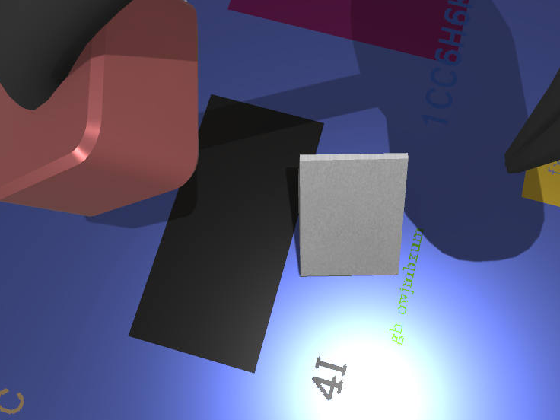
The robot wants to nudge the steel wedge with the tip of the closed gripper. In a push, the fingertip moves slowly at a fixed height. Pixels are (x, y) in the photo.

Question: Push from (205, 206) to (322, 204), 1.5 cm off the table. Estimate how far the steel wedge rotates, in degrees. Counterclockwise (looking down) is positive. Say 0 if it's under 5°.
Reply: 0
